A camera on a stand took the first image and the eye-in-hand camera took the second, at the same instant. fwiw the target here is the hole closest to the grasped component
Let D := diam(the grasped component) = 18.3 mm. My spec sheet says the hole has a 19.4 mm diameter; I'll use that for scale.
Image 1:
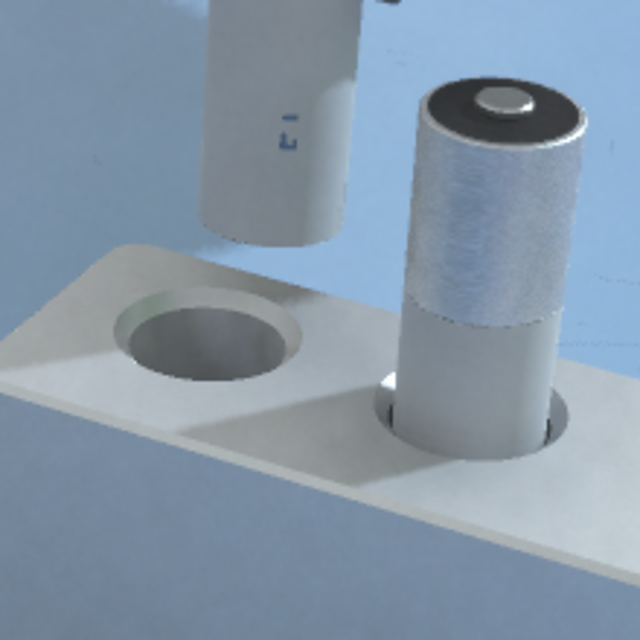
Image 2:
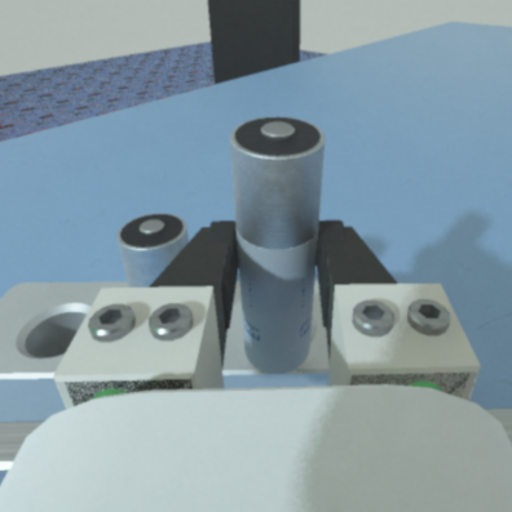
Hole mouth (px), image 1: [208, 332]
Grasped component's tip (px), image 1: [270, 221]
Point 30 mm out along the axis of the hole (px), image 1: [213, 102]
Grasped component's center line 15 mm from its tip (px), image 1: [278, 104]
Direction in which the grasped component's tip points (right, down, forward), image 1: [-0.08, 0.83, 0.55]
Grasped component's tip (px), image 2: [277, 345]
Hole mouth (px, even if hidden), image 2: [280, 326]
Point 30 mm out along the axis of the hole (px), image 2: [279, 250]
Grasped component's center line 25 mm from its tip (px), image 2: [277, 282]
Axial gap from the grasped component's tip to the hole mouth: 8.5 mm
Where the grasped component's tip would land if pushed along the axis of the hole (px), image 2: [277, 366]
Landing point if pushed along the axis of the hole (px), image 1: [267, 282]

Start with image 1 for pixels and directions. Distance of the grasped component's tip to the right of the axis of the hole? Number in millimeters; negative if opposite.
7.2

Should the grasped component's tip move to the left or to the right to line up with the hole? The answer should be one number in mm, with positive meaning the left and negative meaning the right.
7.2

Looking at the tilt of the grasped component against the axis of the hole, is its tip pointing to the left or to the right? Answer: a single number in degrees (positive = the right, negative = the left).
-1

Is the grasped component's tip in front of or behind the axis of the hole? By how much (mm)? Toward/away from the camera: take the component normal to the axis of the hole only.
13.6 mm behind

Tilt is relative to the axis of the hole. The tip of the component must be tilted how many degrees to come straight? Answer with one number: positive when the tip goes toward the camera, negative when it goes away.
-5°

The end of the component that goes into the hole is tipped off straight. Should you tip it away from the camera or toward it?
away
